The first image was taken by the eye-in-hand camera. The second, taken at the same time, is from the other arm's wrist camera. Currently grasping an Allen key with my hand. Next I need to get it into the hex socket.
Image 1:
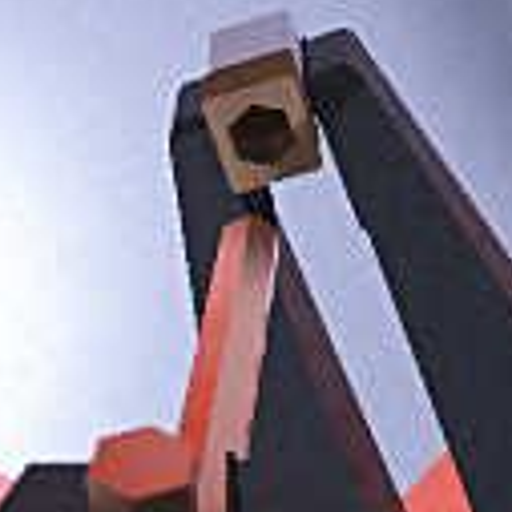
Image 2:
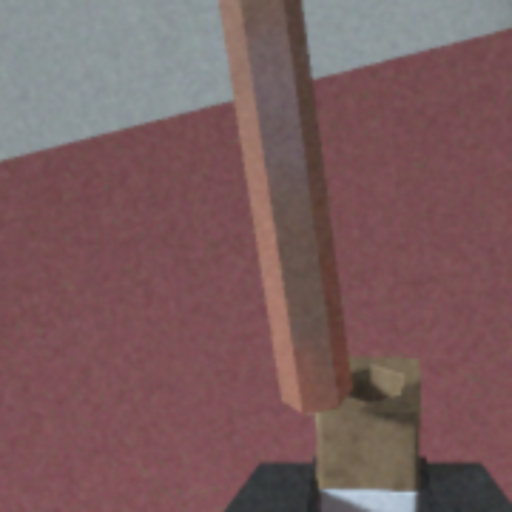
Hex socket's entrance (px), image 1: (262, 135)
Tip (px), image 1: (251, 239)
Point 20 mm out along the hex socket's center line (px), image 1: (262, 216)
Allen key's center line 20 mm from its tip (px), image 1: (231, 346)
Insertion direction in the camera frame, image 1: [0.09, -0.35, 0.93]
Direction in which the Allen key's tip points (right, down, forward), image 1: [0.18, -0.40, 0.90]
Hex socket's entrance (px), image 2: (370, 383)
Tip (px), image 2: (317, 398)
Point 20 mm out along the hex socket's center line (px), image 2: (368, 194)
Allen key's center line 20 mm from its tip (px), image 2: (288, 190)
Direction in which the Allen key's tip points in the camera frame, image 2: [0.11, 0.93, 0.34]
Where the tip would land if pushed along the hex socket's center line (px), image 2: (318, 433)
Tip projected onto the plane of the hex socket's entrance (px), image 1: (251, 224)

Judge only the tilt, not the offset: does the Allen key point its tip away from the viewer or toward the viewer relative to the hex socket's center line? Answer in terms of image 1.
Toward

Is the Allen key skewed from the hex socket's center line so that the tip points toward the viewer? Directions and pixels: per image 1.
Yes

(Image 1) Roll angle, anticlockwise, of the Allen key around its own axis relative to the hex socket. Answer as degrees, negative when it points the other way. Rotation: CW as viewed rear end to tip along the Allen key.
-18

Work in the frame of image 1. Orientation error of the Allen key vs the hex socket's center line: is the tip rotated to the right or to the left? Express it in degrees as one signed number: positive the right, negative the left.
+5

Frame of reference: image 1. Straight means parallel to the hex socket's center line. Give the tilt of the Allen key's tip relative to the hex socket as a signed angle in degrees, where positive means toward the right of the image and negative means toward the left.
+5°

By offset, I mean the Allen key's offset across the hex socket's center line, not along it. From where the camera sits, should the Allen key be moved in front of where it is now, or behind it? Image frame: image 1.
in front

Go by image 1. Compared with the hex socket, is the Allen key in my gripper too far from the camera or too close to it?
It's too far from the camera.

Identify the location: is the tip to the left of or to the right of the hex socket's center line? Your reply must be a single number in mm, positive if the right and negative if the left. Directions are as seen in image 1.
-1.1
